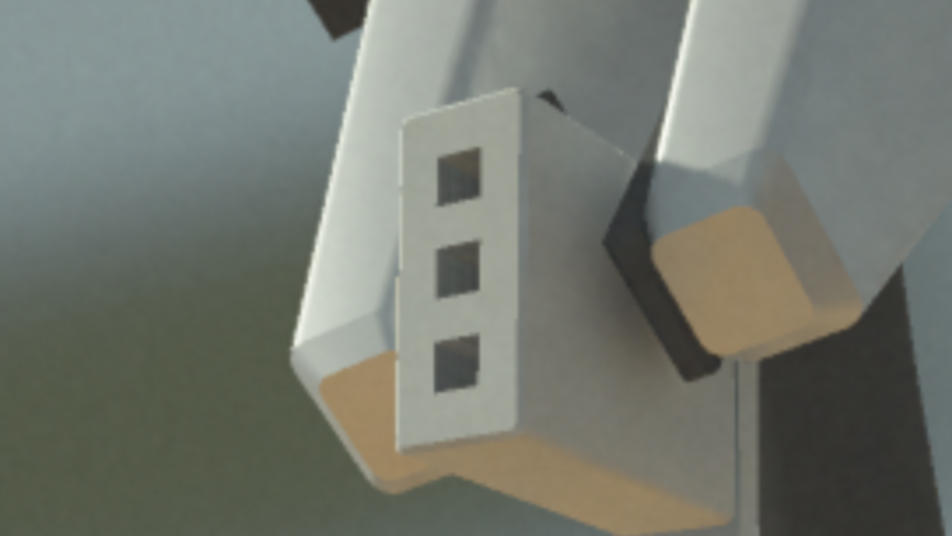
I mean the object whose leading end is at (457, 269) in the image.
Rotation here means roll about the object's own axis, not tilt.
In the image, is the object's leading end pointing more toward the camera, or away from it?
toward

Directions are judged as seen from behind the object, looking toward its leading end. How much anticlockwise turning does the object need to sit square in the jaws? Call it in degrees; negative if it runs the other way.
-10.7
